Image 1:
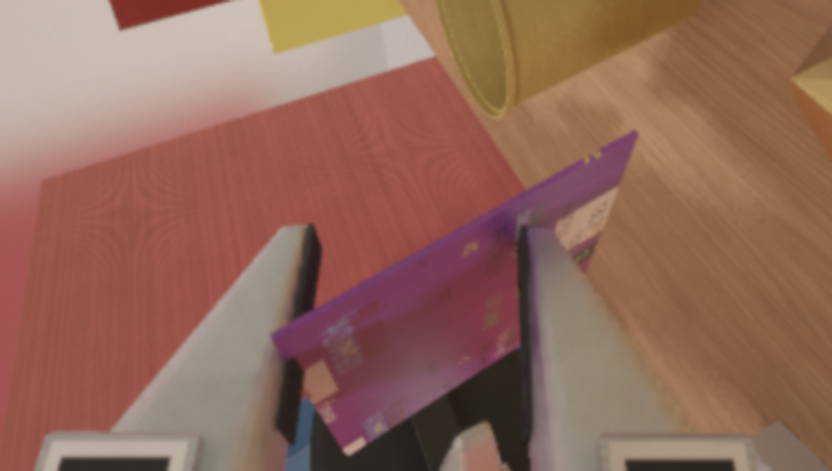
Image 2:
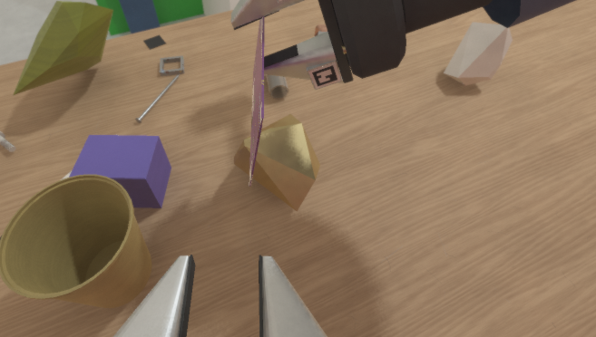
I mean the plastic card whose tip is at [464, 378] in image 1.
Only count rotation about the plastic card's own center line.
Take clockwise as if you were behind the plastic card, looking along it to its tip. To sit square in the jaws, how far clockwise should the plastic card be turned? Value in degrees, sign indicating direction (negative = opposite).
30
